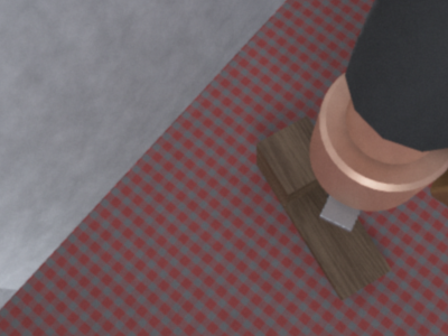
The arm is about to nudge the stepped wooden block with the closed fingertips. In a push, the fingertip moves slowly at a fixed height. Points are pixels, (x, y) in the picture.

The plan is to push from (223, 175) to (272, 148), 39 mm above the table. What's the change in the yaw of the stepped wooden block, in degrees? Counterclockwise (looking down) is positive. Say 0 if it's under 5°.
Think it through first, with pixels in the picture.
In the picture, it goes mostly right.
The center of mass is at (308, 188). Projected to the push's height, it's at (310, 182).
The push's line passes above the center of mass.
Pushing right, above the center of mass, turns it clockwise.
Answer: -16
